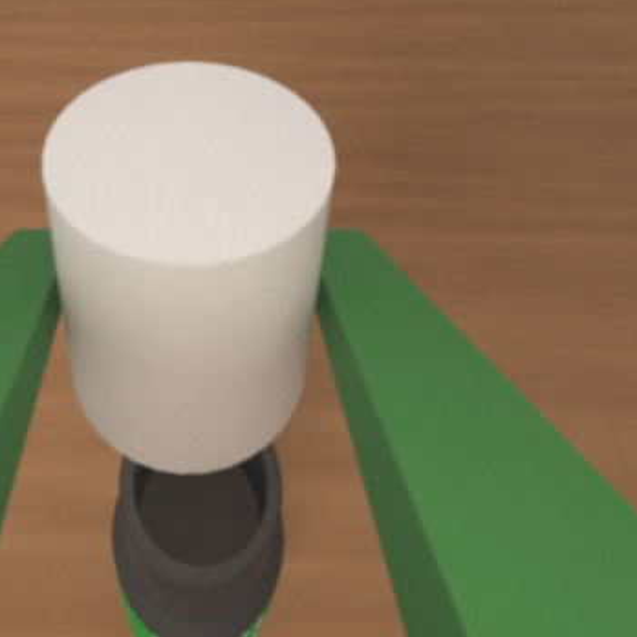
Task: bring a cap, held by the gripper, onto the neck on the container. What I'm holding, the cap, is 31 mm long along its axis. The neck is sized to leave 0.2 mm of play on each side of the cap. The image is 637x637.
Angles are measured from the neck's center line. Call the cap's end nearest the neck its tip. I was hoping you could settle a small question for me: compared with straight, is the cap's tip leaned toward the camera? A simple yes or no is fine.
Yes
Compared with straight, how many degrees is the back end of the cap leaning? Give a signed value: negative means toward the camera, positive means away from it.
+9°
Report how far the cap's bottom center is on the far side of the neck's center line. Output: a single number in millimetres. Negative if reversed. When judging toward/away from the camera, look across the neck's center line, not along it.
3
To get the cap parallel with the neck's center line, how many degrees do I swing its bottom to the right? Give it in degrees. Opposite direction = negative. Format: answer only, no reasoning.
-1
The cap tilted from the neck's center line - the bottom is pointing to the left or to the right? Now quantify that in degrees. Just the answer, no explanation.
1° right
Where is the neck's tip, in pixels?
(200, 479)
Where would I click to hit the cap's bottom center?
(188, 344)
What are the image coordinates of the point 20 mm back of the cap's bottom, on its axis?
(188, 225)
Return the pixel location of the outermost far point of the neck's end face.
(202, 392)
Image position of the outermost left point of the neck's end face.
(122, 474)
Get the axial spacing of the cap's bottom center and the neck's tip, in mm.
37
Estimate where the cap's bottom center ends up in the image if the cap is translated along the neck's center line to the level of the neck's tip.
(186, 453)
